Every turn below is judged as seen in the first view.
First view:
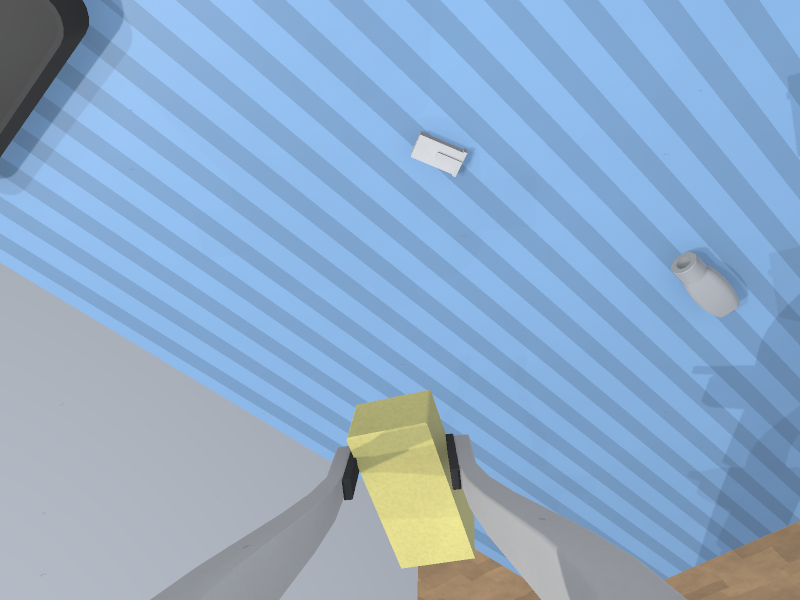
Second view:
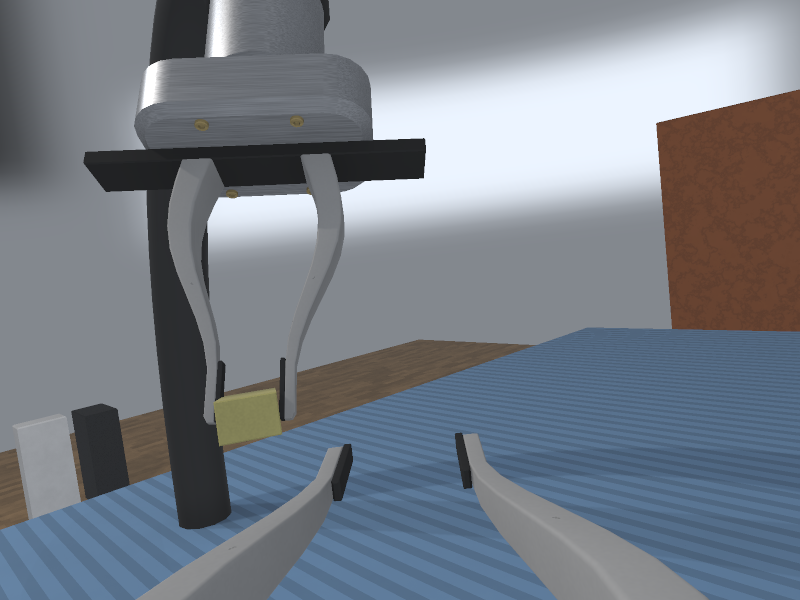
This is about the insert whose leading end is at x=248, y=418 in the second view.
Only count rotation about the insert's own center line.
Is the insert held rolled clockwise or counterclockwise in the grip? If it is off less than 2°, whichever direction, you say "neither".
clockwise

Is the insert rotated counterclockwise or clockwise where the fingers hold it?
clockwise
